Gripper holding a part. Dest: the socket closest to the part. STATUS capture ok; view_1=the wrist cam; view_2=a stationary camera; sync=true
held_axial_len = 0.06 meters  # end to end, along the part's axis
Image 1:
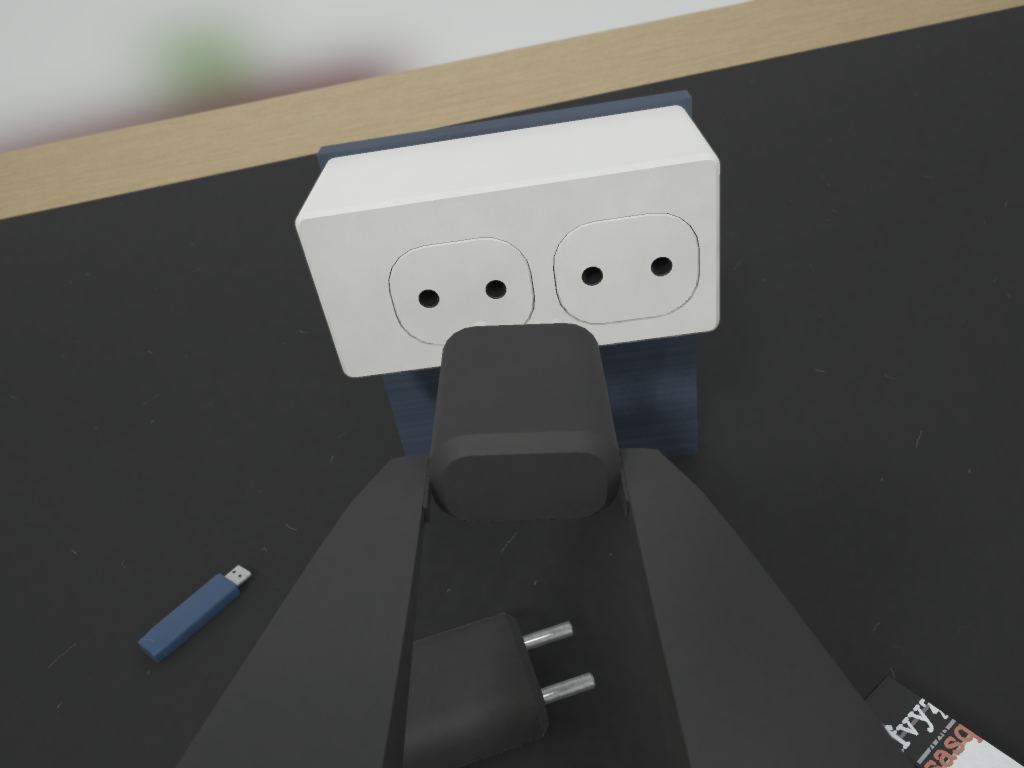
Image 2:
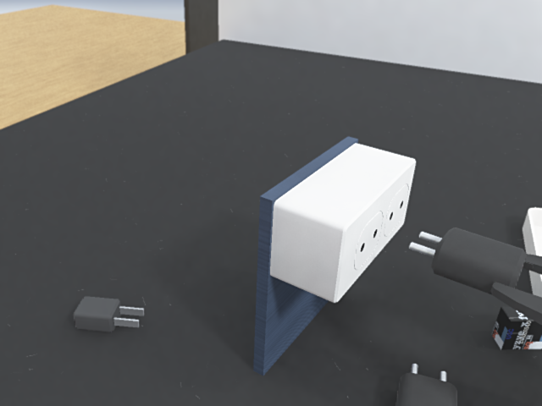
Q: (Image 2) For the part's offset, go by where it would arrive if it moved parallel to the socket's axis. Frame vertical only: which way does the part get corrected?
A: Toward the bottom
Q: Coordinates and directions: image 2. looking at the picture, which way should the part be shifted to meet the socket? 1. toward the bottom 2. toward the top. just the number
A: 1
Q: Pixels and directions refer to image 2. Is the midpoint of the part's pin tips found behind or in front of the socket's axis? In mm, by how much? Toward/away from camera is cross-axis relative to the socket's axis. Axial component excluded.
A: behind, 12.7 mm
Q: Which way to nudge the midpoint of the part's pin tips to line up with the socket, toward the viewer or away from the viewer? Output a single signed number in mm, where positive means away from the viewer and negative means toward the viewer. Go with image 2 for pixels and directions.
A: -12.7
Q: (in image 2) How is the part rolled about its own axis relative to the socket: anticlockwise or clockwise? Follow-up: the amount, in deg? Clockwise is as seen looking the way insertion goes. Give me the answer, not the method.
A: clockwise, 6°
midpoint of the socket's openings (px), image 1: [462, 294]
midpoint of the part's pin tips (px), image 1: [519, 325]
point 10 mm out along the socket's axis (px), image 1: [460, 311]
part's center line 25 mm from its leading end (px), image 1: [521, 382]
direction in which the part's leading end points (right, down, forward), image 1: [-0.01, -0.57, 0.82]
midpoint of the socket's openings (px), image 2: [369, 240]
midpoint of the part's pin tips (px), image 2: [415, 239]
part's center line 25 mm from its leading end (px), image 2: [456, 254]
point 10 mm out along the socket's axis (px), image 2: [384, 245]
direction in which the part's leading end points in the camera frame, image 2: [-0.84, -0.30, 0.46]
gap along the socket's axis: 23.4 mm
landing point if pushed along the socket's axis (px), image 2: [379, 227]
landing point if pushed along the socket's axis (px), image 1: [518, 282]
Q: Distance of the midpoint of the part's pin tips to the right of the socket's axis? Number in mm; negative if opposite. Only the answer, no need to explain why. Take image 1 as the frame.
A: 15.4
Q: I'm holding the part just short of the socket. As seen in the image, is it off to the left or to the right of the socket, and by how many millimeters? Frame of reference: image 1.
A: To the right, 15.4 mm
